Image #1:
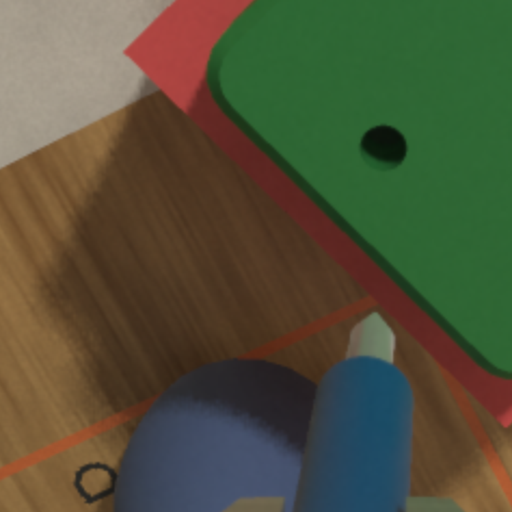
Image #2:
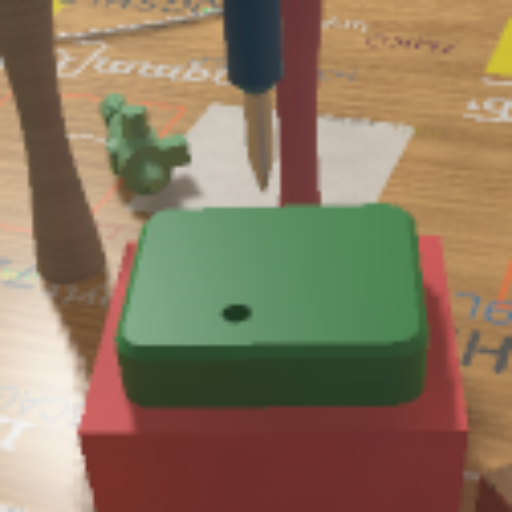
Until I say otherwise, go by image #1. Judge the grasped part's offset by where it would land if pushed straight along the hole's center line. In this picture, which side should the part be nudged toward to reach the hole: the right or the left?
It should be nudged toward the left.
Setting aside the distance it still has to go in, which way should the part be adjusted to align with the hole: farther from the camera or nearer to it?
Nearer
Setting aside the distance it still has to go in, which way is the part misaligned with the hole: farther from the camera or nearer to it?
Farther
